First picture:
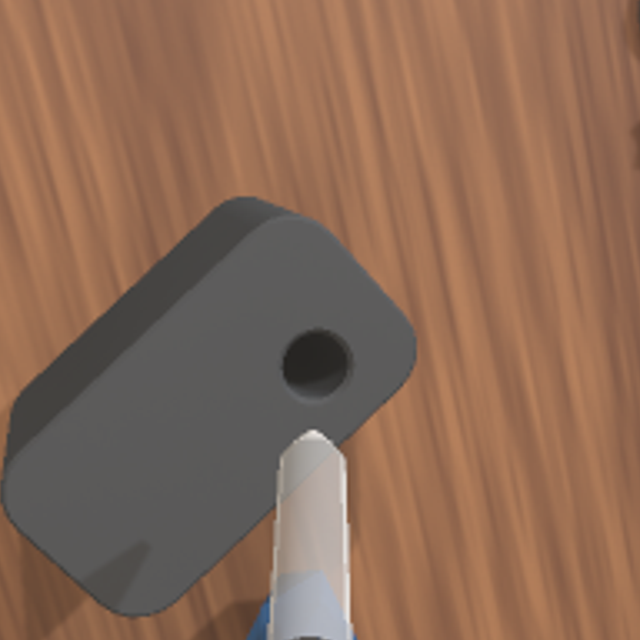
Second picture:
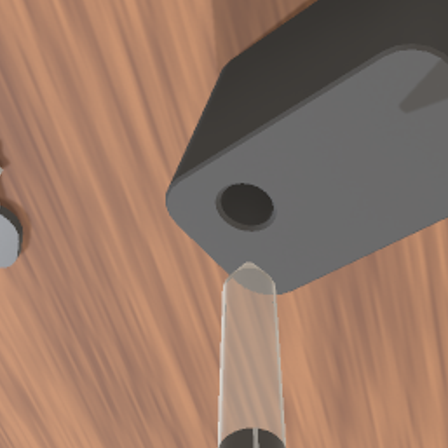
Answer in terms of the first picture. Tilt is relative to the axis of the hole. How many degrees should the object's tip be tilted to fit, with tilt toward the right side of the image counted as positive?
-12°

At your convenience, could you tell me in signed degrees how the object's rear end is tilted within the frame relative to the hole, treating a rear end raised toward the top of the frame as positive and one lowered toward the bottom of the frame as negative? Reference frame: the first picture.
-14°

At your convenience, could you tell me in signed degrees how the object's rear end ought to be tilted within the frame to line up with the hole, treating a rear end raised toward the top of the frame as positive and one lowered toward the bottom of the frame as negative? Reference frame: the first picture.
+14°

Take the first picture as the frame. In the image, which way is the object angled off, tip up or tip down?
Tip up

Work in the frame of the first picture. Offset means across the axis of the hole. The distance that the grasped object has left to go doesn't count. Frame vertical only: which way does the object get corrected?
Toward the top

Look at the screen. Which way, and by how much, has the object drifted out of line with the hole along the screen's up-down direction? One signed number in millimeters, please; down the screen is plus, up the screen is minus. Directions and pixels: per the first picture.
+4.7 mm

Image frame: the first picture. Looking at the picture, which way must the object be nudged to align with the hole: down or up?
Up

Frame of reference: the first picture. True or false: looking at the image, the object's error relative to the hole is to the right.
False

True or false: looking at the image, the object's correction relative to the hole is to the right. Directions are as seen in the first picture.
True

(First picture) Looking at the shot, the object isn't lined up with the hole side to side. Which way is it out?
Left
